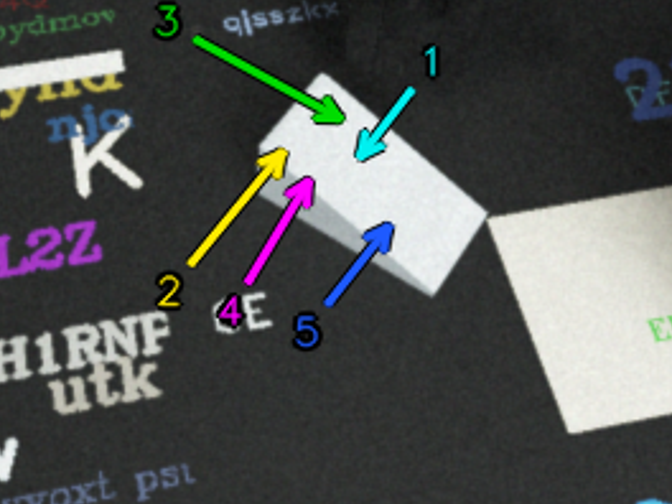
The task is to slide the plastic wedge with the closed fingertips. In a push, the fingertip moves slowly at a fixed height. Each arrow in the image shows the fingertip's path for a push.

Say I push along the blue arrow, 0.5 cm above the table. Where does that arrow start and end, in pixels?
From [328, 302] to [388, 227]

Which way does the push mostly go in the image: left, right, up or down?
up

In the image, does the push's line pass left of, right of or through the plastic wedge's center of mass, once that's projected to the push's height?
Right of it

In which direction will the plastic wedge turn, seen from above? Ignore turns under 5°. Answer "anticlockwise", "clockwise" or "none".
anticlockwise
